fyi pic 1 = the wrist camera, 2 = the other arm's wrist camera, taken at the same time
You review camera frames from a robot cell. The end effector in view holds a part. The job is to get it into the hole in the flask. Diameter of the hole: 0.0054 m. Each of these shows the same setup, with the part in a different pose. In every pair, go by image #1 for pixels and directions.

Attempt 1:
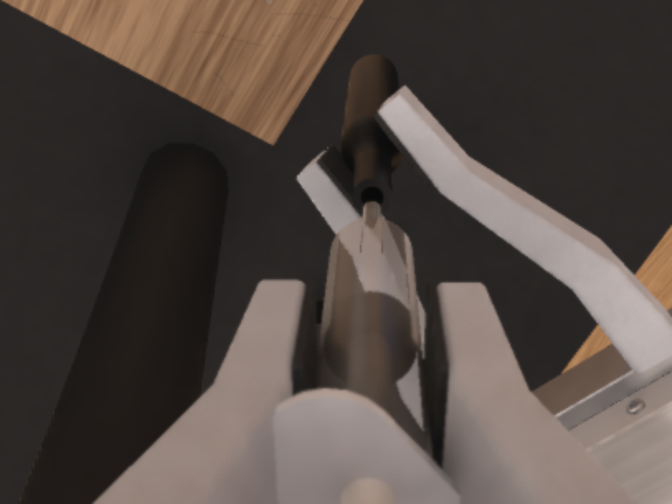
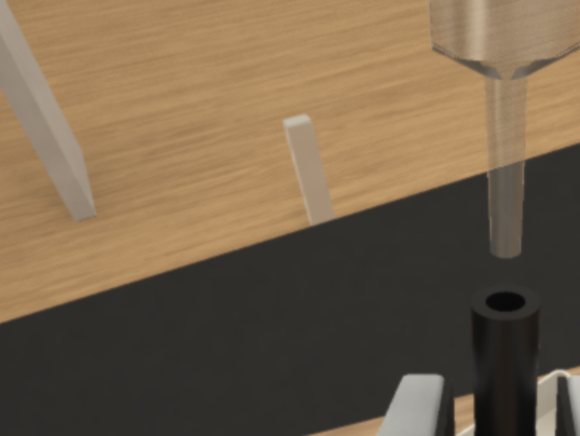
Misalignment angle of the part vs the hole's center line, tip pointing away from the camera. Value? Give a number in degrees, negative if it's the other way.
0
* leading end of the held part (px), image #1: (371, 209)
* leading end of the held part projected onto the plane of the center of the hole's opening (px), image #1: (372, 197)
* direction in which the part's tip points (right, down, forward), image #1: [0.05, -0.47, 0.88]

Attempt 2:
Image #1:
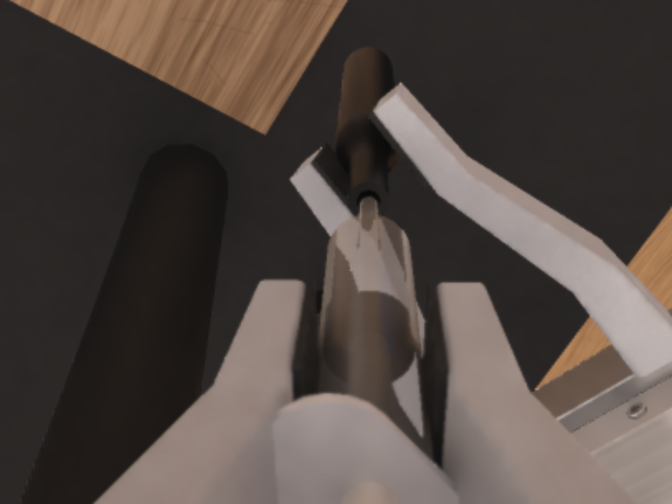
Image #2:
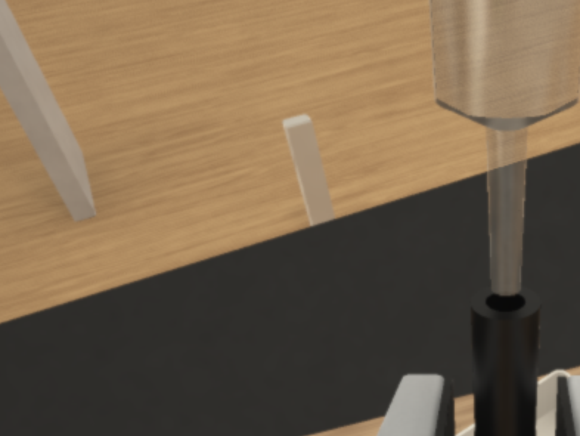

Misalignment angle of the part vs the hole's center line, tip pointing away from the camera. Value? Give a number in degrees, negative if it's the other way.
0
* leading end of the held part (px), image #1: (368, 204)
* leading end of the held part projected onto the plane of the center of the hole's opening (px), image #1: (368, 201)
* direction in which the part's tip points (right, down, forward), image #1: [0.04, -0.49, 0.87]

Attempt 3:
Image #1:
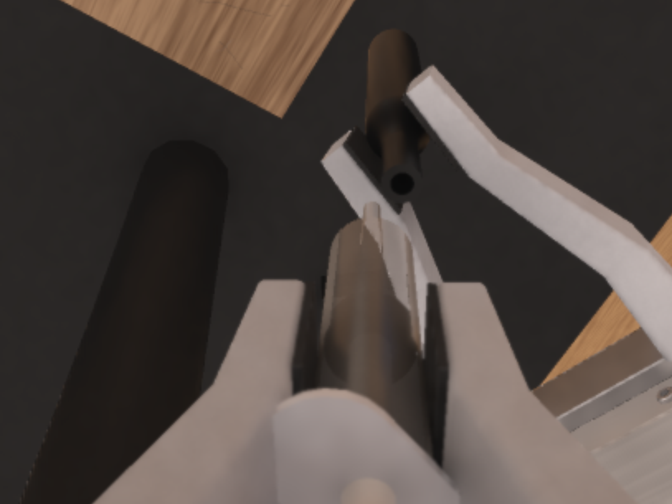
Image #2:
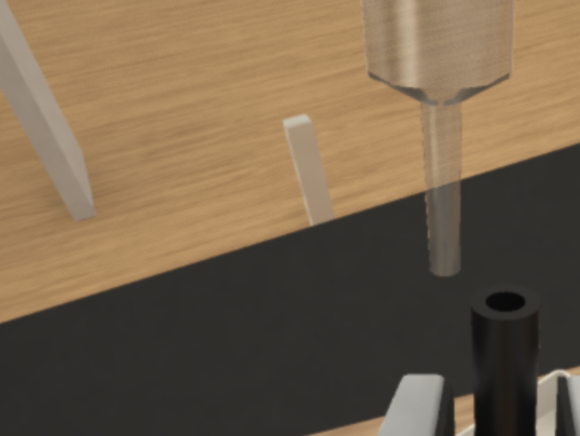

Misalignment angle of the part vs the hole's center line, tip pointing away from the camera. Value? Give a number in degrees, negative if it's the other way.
2
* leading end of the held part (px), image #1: (372, 209)
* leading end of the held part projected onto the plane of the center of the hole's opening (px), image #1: (372, 201)
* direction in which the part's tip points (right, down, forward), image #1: [0.05, -0.47, 0.88]

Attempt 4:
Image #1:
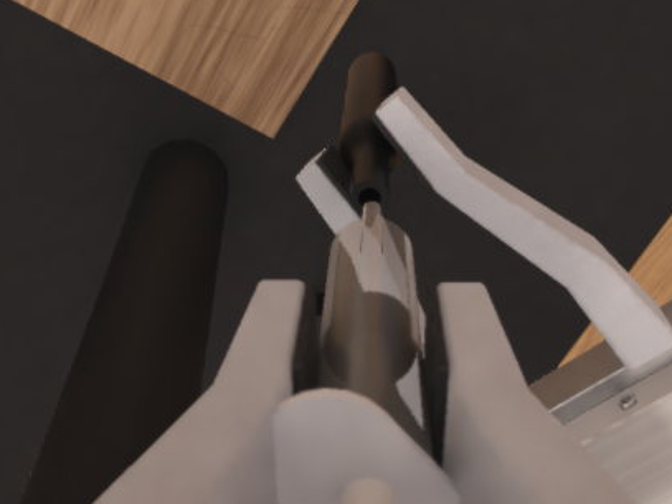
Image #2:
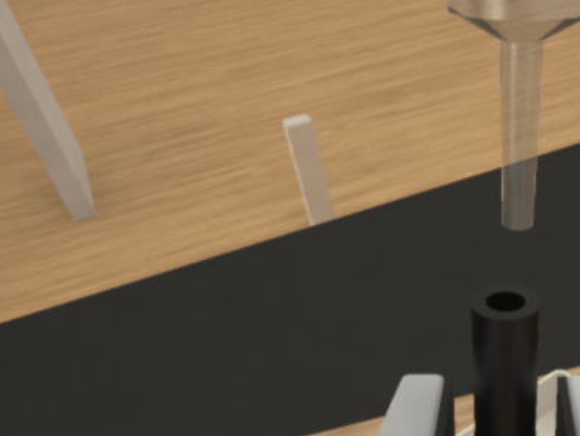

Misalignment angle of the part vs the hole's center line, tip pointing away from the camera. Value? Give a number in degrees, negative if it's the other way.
1
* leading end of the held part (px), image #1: (372, 209)
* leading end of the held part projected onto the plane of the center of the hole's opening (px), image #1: (372, 191)
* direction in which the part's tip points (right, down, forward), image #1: [0.05, -0.47, 0.88]
